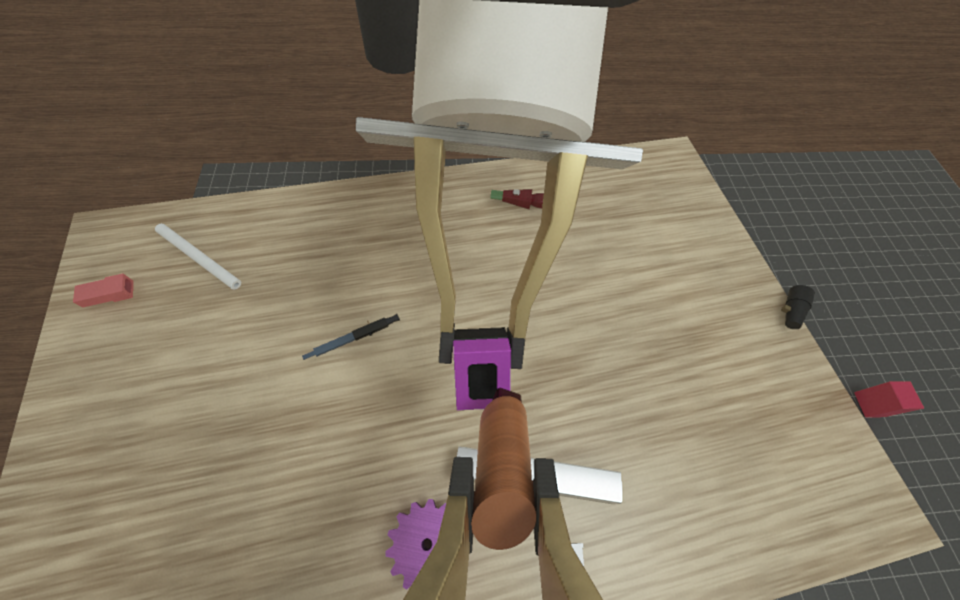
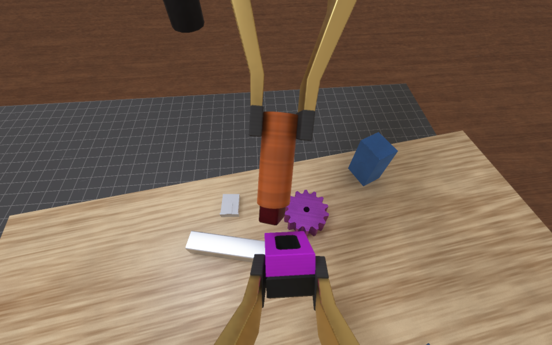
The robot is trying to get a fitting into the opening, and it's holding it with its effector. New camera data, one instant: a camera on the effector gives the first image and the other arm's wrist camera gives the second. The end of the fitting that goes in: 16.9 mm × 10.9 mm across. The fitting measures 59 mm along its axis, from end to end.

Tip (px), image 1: x=503, y=405
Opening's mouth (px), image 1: x=482, y=381
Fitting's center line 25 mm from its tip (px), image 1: x=503, y=444
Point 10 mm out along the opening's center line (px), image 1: x=484, y=395
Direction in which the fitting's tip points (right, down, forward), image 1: [0.05, -0.34, 0.94]
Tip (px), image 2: x=272, y=219
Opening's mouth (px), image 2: x=287, y=241
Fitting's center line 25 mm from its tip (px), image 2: x=275, y=176
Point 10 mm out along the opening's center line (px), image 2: x=286, y=224
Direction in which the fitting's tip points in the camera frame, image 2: [-0.08, 0.98, 0.18]
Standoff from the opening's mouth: 12.2 mm
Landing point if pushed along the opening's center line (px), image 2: x=272, y=239
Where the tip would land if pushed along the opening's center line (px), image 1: x=500, y=388
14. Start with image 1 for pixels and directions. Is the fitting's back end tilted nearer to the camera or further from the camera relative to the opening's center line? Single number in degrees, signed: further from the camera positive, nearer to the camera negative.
-4
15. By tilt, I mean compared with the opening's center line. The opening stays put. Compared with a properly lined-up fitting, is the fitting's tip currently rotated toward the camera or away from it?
The tip is rotated 4° away from the camera.
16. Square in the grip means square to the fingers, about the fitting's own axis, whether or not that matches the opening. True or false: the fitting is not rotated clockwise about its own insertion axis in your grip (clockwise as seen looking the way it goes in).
False
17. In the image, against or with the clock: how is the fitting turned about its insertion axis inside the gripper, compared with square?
with the clock
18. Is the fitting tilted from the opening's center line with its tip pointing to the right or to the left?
Right
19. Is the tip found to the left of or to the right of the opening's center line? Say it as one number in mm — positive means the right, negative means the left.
7.4
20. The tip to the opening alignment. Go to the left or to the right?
Left
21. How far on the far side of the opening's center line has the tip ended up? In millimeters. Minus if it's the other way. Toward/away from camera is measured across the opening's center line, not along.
5.0
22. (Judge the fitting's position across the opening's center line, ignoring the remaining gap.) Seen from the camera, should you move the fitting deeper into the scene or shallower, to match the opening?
Shallower
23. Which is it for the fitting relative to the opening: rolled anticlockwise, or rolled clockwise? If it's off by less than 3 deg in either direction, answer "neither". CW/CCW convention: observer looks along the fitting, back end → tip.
Clockwise
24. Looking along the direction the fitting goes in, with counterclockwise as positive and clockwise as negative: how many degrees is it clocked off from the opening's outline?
-21°
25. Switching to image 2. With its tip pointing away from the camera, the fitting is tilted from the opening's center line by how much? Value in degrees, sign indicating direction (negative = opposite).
3
